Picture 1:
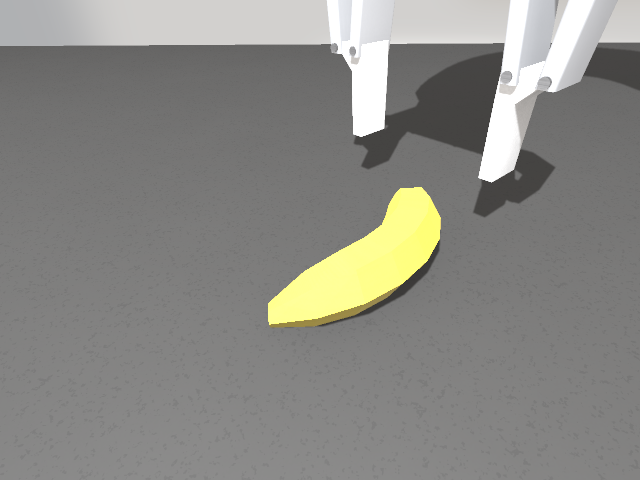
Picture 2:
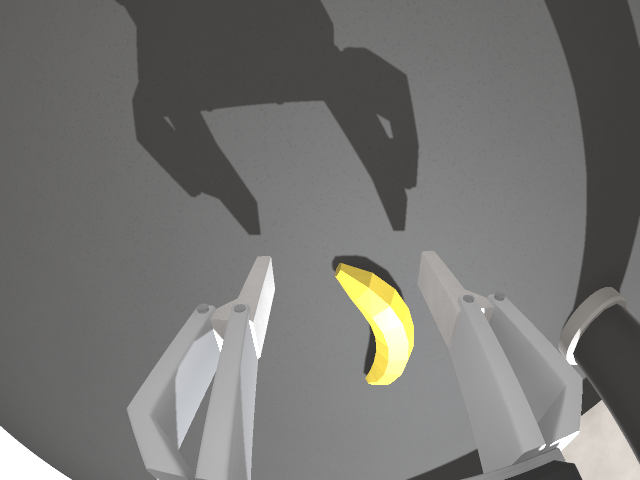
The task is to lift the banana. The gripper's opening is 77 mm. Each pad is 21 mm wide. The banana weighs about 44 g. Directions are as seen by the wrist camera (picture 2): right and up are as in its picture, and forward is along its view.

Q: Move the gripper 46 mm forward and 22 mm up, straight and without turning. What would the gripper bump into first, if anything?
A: The table

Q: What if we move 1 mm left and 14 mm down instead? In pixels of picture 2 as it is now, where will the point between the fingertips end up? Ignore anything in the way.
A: [345, 298]

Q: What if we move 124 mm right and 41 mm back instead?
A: [586, 271]

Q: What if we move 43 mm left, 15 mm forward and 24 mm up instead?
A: [269, 225]

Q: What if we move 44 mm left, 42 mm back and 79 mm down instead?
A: [254, 449]
